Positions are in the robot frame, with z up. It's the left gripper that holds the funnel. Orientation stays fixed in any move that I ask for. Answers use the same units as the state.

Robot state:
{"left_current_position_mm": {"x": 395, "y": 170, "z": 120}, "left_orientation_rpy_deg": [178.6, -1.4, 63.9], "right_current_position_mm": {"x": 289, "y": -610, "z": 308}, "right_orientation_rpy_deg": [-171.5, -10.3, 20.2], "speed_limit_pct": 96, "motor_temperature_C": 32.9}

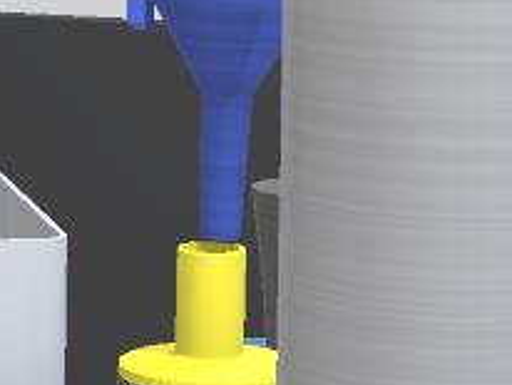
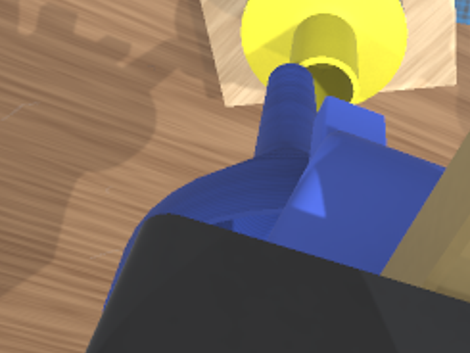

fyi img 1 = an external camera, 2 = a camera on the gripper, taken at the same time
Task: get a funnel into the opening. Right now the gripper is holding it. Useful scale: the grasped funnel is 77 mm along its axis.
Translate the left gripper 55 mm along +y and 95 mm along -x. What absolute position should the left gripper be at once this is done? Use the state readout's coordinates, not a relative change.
{"x": 300, "y": 225, "z": 120}
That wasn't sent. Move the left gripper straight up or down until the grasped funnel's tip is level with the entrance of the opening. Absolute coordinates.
{"x": 395, "y": 170, "z": 118}
